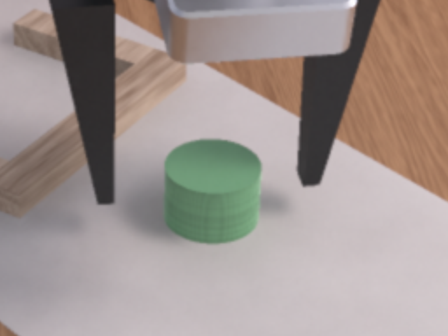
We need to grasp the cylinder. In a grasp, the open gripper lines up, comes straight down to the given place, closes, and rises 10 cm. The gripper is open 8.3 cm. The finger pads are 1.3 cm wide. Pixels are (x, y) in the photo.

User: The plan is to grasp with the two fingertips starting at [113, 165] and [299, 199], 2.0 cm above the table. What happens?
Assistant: It's held firmly, and lifts cleanly.
